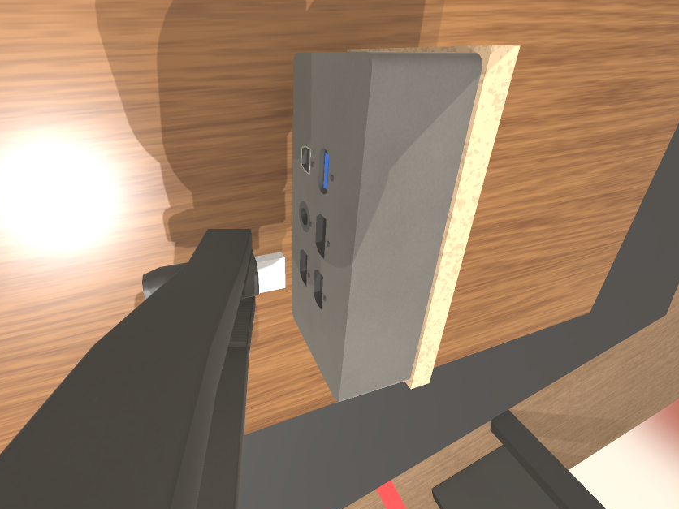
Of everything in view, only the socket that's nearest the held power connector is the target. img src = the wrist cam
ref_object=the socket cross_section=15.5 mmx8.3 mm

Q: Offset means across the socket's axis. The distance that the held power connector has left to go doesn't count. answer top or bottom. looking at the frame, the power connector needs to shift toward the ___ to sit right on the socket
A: bottom

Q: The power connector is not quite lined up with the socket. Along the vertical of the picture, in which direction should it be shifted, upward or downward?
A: Downward
